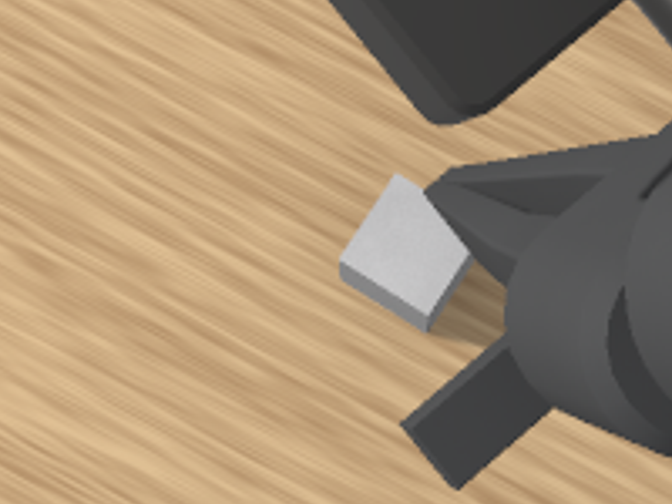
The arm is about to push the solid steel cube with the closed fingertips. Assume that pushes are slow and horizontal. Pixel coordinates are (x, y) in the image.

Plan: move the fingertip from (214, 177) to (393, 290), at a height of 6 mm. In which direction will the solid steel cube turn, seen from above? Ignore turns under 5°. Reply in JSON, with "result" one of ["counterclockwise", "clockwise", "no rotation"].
{"result": "counterclockwise"}
